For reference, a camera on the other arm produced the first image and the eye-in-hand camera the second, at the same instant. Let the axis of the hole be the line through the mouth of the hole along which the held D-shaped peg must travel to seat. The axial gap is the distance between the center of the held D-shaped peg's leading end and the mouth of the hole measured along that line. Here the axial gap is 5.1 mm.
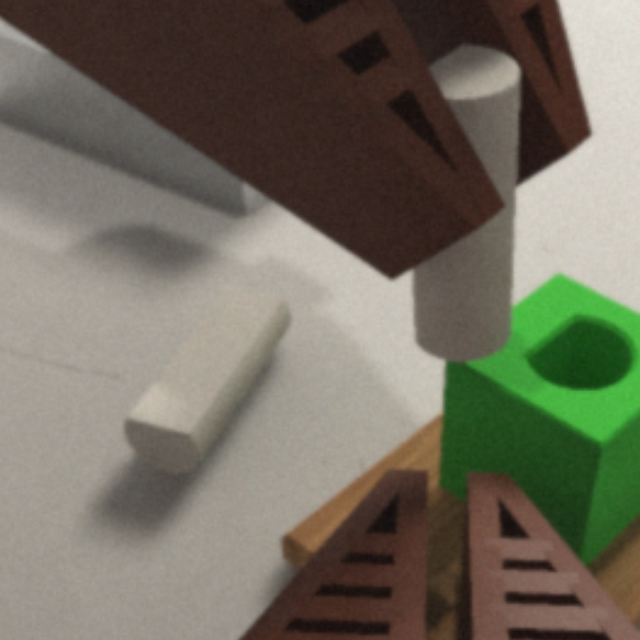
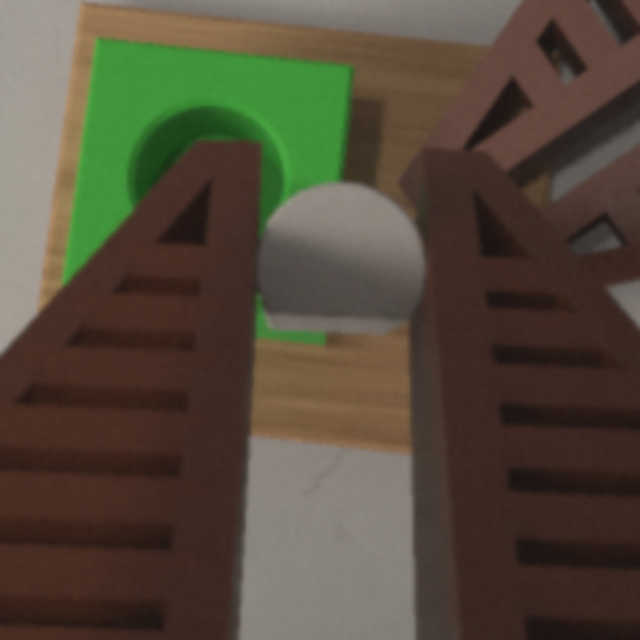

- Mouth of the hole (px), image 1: (579, 350)
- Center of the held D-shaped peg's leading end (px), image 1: (461, 331)
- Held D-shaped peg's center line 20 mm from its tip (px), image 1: (461, 186)
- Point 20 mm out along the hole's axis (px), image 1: (601, 215)
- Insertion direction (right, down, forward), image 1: [-0.02, 0.69, 0.72]
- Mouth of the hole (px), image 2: (208, 178)
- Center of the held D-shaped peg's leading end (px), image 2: (329, 292)
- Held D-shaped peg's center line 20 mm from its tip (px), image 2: (336, 279)
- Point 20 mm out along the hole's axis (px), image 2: (194, 136)
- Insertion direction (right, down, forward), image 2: [0.02, 0.18, 0.98]
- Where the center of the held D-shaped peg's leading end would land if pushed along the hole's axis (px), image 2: (329, 298)
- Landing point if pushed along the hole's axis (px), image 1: (459, 363)

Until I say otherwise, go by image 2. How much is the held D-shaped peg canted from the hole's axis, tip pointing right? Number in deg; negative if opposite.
-1.0

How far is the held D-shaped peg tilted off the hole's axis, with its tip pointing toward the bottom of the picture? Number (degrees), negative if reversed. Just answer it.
-3.0

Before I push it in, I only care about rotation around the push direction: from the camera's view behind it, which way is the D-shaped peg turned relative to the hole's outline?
Counterclockwise

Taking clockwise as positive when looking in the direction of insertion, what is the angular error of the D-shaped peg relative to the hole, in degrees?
-4.3°

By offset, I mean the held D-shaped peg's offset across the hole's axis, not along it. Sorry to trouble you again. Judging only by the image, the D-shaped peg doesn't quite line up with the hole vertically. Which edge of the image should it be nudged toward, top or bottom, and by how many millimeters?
Top, 10.8 mm

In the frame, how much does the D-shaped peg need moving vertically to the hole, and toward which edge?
10.8 mm, toward the top edge

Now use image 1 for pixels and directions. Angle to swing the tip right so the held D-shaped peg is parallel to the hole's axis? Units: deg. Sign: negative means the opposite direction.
-3.2

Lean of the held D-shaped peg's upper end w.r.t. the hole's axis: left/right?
Left
